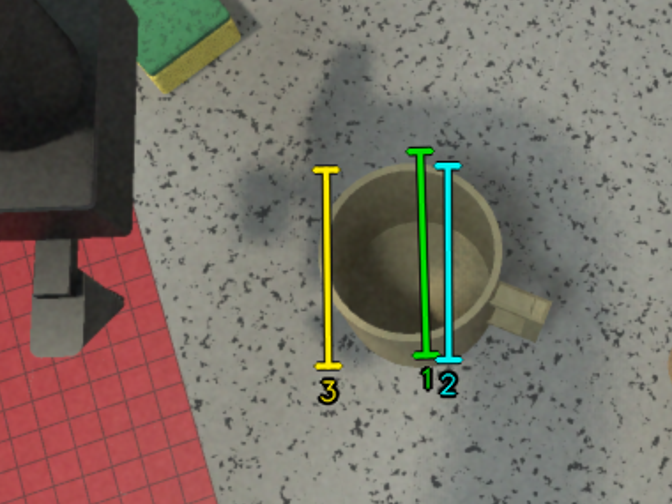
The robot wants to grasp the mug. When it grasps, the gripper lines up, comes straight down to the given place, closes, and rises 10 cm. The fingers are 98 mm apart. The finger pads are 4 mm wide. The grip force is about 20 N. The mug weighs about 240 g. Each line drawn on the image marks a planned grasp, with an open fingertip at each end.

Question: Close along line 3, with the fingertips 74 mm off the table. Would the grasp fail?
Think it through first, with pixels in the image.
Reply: Open fingertips: (326, 169) and (328, 366)
Way in: clear.
The fingers overlap it by 15 mm from their tips.
They only catch its edge, so the first finger pushes it aside.
Answer: Yes.
